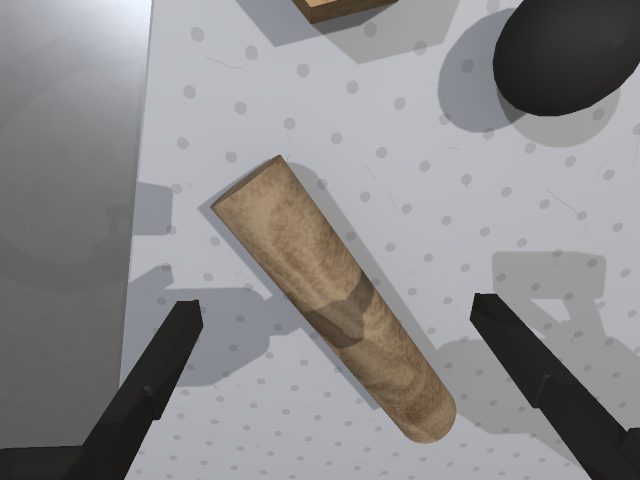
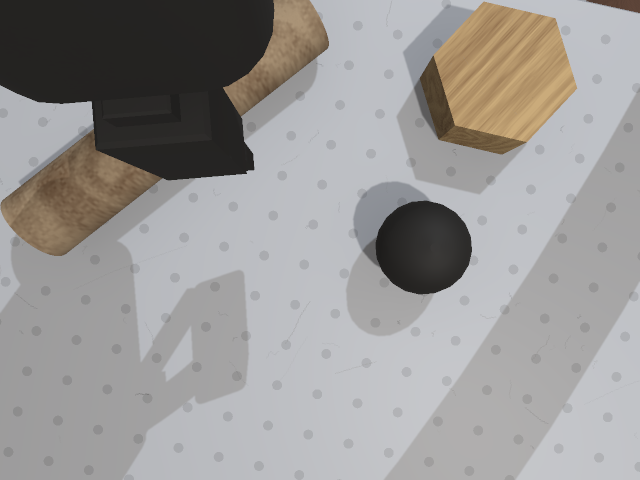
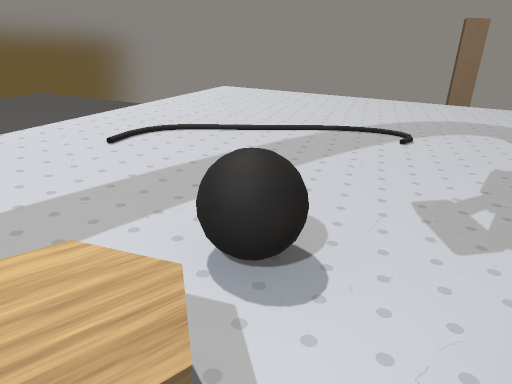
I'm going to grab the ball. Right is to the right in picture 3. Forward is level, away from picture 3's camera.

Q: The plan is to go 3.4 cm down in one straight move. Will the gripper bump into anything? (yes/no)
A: no
